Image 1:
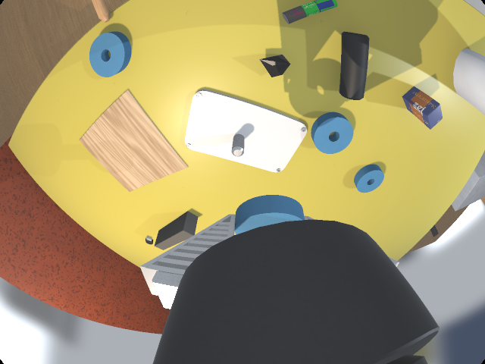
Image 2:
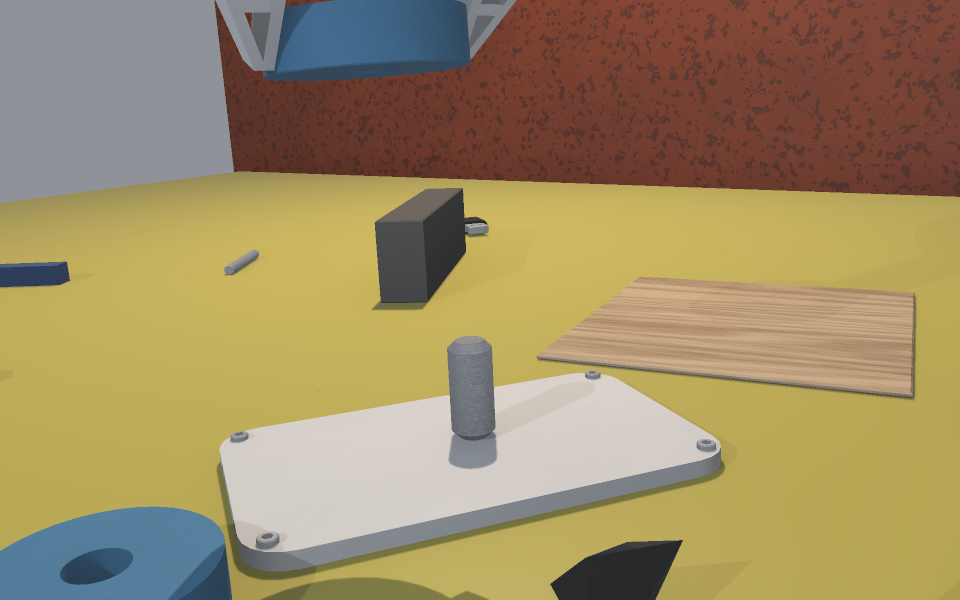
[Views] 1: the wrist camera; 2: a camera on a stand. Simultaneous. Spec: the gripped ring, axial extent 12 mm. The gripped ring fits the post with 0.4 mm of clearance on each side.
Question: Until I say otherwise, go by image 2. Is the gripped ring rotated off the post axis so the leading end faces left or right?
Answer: right
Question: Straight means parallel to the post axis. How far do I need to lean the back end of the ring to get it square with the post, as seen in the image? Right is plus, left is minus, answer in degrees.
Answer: 2°
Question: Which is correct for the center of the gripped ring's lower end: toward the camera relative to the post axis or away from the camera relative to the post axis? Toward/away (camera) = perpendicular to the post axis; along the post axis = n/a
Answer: toward
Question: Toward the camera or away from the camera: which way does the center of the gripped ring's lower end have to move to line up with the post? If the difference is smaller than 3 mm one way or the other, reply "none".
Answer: away
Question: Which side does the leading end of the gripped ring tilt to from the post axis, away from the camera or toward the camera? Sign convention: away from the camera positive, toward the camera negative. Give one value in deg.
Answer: -3
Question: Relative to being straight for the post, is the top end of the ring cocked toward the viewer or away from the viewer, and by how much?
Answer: Away from the viewer, 3°
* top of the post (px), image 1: x=237, y=152
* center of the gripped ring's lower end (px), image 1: x=269, y=214
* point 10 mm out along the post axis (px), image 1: x=237, y=160
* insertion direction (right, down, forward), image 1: [0.03, -0.72, 0.70]
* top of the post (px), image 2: x=469, y=339
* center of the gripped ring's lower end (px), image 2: x=368, y=71
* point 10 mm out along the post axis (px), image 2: x=467, y=300
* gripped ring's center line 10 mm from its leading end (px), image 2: x=363, y=22
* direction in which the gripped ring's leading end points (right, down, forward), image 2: [0.08, 0.98, 0.20]
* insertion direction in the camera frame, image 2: [0.05, 0.97, 0.24]
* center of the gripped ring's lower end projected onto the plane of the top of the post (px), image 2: x=390, y=362
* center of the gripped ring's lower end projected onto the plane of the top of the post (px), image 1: x=264, y=153
